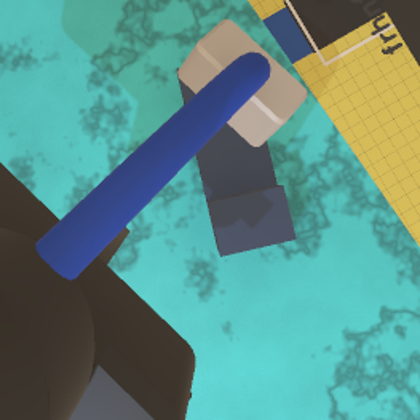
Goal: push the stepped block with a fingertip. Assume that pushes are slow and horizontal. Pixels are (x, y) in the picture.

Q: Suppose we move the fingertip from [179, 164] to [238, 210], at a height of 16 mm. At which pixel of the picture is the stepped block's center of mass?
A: [237, 172]

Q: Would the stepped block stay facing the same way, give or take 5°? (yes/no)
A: no
